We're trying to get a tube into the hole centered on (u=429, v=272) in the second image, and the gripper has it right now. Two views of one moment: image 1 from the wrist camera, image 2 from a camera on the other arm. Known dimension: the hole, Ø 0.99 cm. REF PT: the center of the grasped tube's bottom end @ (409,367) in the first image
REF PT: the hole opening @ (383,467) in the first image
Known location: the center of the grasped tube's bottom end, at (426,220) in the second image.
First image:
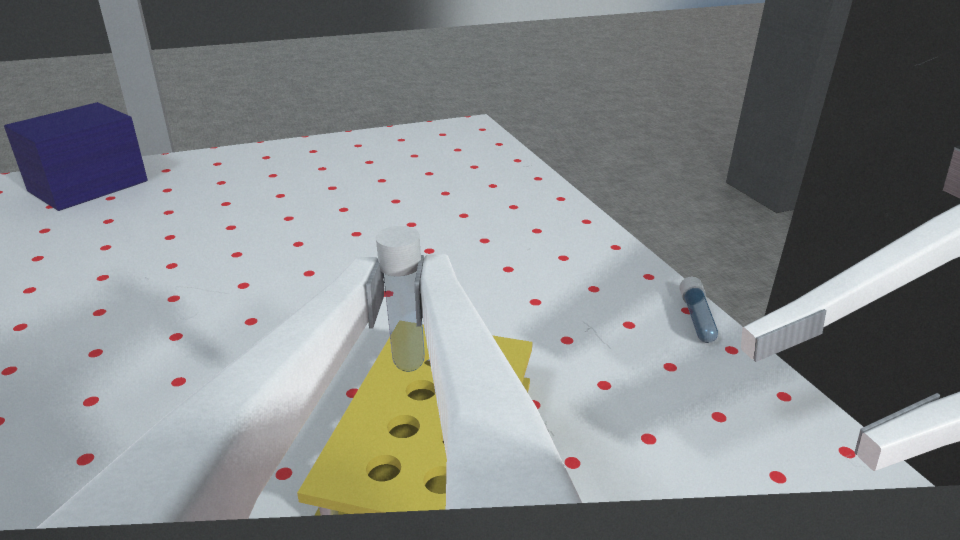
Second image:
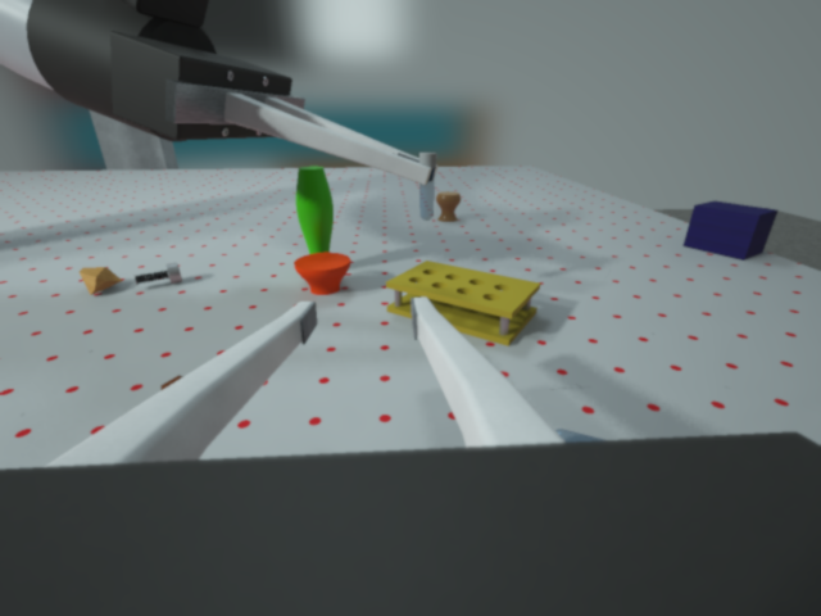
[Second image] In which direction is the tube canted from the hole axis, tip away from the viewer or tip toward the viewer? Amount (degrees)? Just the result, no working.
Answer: toward, 2 degrees

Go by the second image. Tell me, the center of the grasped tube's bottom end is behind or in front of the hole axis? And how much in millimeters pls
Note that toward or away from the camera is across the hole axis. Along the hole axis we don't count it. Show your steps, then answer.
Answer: The second image: tip at (426,220), hole at (429,272)
The first image: tip at (409,367), hole at (383,467)
Let g be the gap along the axis, d the offset away from the second image's camera, and s the offset to the right in the second image
s ≈ -2.5 mm
In the second image it looks 31.4 mm out along the axis: 0.94 g + 0.35 d = 31.4
In the first image it looks 8.5 mm across the axis (right is positive): -0.99 d - 0.11 s = 8.5
Solving: g = 36.5 mm, d = -8.3 mm
Final answer: in front, 8.3 mm

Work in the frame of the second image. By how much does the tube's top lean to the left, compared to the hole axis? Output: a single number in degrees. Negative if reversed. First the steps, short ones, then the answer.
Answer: Tip at (426,220)
30 mm back along its center line: (427,168)
If it were straight, that would be at (427,168)
The difference has a component of 0.4 px to the right
At about 1.73 px/mm, that's 0.4 / 1.73 = 0.2 mm
Its top leans asin(0.2 / 30) = 0° that way
Final answer: 0
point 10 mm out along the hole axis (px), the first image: (381,442)
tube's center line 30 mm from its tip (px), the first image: (400,267)
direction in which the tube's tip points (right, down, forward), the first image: [0.02, 0.85, 0.53]
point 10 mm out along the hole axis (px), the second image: (430,257)
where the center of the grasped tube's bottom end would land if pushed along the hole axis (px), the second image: (425,276)
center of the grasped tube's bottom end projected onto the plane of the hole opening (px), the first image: (414,468)
